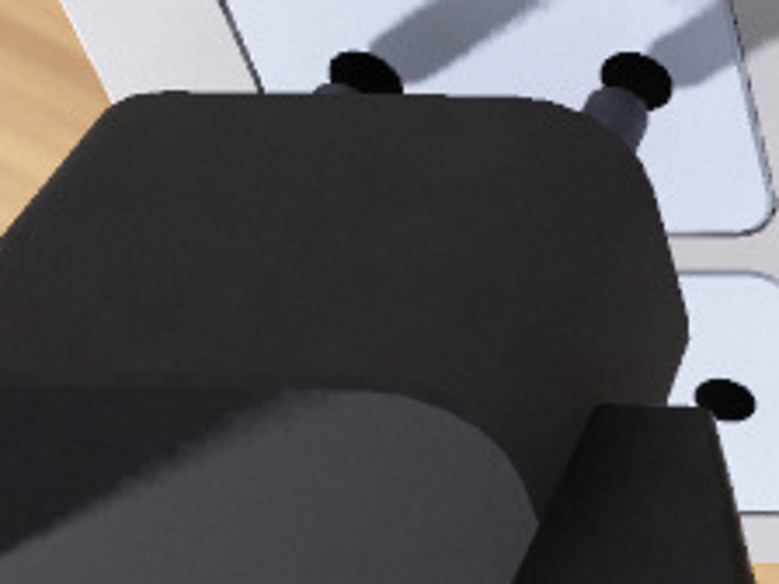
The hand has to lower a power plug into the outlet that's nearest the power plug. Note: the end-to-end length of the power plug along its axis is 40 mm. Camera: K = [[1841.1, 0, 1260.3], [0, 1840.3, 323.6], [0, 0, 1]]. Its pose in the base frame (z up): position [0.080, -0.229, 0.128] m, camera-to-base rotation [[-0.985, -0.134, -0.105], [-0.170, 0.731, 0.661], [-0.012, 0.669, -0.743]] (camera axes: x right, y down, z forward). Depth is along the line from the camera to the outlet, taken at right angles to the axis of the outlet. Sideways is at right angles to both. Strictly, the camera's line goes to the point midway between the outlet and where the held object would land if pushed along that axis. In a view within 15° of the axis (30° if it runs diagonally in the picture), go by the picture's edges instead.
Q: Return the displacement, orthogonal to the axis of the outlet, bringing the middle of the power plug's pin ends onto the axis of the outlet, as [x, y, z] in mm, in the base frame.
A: [-0.8, -1.0, 0.0]

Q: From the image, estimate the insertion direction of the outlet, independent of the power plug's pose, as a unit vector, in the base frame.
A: [0.00, 0.00, -1.00]

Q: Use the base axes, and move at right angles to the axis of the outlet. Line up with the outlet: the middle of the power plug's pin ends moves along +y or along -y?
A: -y

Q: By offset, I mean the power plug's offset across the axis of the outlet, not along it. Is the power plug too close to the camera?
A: No.

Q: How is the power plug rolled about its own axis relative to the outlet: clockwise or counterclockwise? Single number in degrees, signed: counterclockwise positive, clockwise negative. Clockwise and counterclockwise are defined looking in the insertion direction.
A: -1

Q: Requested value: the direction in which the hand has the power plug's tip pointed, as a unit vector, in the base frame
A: [0.00, 0.00, -1.00]
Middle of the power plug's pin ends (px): (482, 106)
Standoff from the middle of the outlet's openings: 1.9 mm
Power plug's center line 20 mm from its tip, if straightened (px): (376, 296)
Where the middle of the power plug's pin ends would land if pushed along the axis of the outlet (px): (491, 91)
